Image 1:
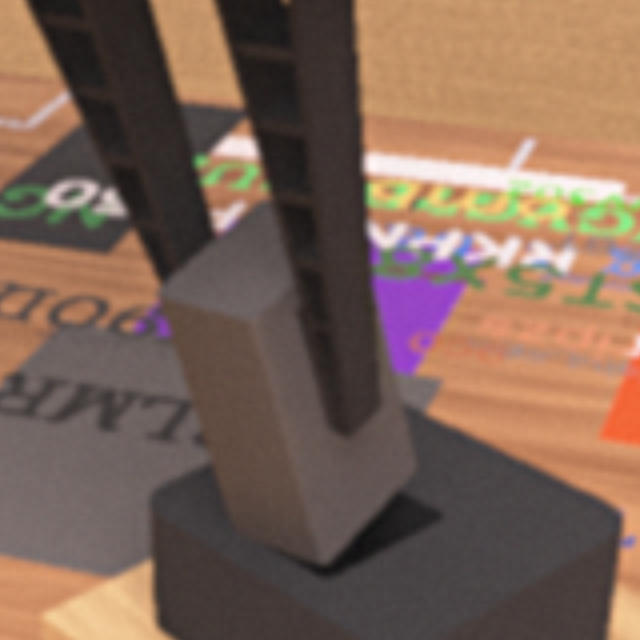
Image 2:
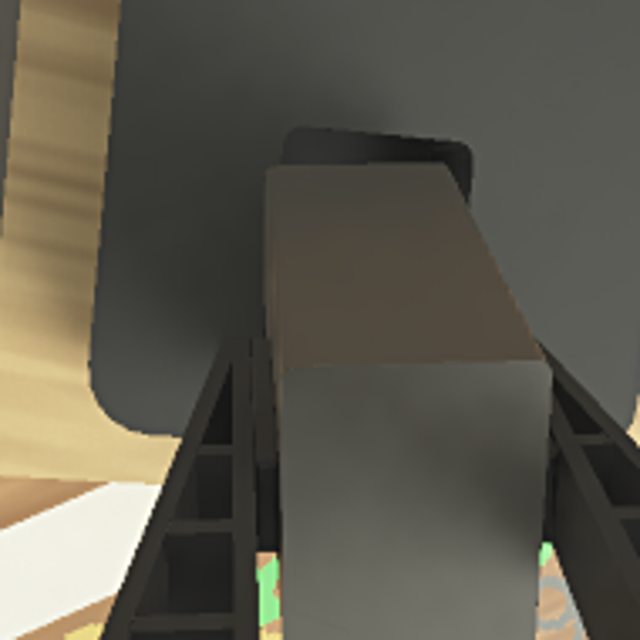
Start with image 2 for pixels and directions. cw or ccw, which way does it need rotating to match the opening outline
cw
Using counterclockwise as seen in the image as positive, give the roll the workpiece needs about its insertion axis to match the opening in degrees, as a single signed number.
-7
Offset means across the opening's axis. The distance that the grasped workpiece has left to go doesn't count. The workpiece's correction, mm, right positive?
2 mm
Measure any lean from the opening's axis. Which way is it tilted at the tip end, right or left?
right
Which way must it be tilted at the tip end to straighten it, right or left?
left
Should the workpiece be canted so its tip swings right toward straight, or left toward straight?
Left
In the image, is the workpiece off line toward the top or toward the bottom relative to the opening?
Toward the bottom
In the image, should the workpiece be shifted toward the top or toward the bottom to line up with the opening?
Toward the top
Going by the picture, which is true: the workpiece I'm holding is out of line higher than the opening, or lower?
lower
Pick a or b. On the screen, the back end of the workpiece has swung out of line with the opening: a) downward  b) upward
a
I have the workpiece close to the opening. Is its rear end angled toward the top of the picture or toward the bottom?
Bottom
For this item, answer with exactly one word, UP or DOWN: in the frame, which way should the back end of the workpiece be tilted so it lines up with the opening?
UP
